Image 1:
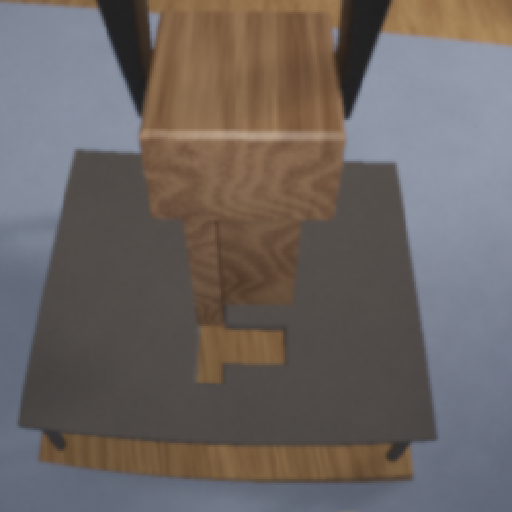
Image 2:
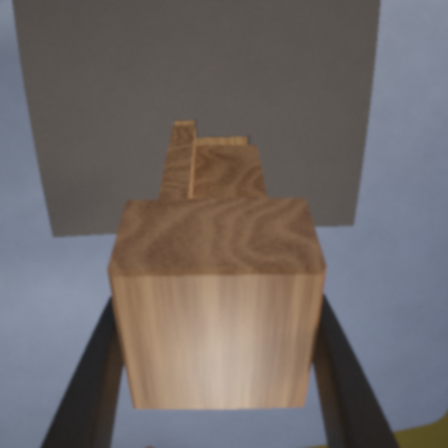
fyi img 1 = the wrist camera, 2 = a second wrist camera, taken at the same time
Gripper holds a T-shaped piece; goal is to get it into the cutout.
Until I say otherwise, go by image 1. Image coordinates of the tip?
(245, 286)

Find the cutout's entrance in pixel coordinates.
(241, 343)

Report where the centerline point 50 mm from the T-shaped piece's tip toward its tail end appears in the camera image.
(244, 184)

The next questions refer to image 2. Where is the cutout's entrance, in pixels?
(211, 154)

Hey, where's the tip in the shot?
(215, 162)

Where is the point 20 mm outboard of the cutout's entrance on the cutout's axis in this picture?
(214, 176)

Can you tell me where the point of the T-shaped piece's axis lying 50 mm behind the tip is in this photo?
(216, 242)

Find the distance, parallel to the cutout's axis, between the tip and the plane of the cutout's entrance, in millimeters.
26 mm

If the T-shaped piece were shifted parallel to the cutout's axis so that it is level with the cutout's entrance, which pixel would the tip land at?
(212, 135)

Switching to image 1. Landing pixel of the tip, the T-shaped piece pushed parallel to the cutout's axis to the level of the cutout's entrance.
(243, 323)

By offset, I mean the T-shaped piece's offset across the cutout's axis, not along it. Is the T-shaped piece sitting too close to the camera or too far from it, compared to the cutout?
Too far

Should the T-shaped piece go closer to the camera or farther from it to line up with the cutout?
Closer

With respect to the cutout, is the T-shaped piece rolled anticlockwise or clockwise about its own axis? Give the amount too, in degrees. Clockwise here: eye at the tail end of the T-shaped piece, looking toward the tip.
0 degrees

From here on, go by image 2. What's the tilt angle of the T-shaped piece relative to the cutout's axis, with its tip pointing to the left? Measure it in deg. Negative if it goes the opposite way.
-3

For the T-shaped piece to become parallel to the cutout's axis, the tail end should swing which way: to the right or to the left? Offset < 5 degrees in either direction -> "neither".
neither
